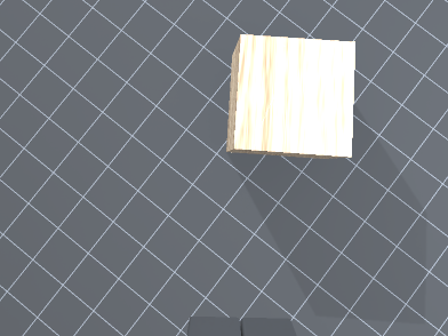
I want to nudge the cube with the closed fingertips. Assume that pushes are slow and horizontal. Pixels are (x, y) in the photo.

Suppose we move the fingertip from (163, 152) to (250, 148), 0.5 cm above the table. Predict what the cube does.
It slides, and turns counterclockwise by about 35° (seen from above).
